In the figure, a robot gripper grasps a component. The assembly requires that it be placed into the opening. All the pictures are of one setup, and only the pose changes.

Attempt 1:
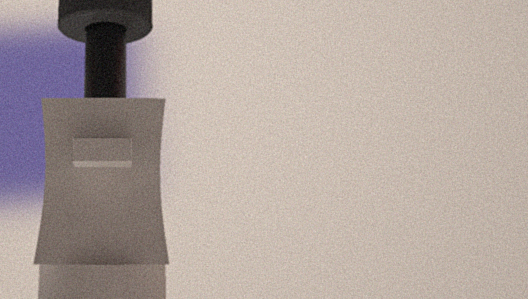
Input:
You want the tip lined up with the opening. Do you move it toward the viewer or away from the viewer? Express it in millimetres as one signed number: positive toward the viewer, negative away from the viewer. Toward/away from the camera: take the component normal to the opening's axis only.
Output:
0.0

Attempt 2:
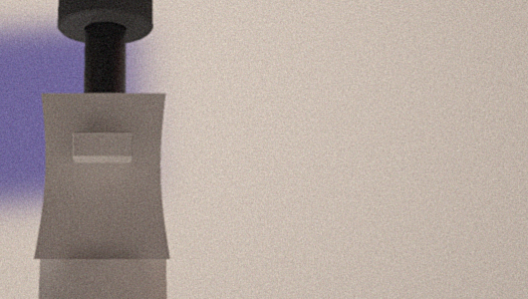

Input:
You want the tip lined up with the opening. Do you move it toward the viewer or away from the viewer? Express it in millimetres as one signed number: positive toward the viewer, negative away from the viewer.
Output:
0.0
